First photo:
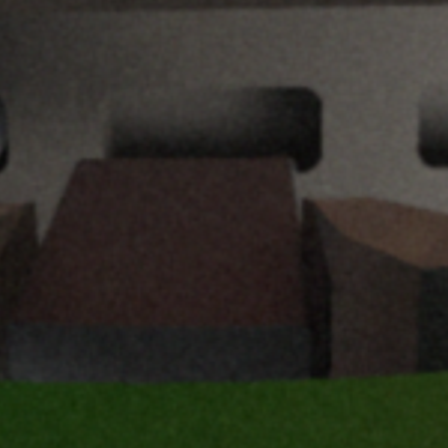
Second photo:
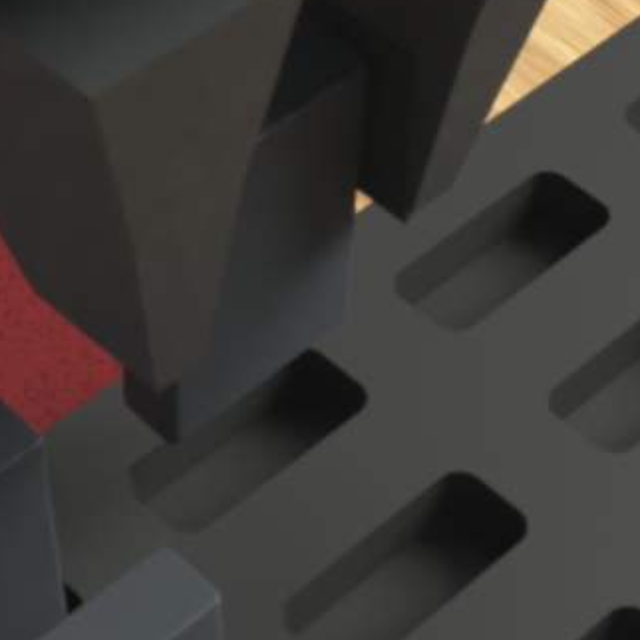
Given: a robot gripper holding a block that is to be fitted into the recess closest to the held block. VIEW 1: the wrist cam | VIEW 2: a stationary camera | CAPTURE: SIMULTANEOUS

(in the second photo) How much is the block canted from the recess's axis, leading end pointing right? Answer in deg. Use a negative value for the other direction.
-1

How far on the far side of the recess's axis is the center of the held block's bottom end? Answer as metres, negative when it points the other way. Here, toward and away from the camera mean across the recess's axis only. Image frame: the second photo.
-0.0035

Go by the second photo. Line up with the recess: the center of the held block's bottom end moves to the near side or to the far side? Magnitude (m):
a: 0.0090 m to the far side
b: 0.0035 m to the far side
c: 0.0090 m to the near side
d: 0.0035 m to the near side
b

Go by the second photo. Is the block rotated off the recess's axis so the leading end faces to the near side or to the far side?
far side

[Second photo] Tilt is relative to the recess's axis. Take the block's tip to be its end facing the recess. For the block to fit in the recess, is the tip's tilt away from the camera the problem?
Yes

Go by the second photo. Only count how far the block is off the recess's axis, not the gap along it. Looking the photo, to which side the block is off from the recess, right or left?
Left
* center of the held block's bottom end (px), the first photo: (184, 190)
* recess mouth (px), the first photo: (212, 132)
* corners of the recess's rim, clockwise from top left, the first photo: (99, 89), (323, 85), (322, 173), (103, 176)
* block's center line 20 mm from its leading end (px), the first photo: (173, 266)
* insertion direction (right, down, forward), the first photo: [0.01, -0.16, 0.99]
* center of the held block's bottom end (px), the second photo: (237, 358)
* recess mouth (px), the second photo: (247, 437)
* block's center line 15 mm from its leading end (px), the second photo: (238, 269)
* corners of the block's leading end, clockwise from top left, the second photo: (119, 401), (297, 272), (350, 317), (172, 449)
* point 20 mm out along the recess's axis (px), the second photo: (245, 323)
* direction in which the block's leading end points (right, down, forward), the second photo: [-0.06, 0.56, 0.83]
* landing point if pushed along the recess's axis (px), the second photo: (239, 461)
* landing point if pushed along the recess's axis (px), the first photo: (190, 145)

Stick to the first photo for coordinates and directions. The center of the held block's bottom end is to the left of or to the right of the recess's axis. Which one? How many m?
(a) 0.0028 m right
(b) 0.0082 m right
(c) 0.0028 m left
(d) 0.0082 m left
c

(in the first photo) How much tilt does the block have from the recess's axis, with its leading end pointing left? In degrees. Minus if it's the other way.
-1
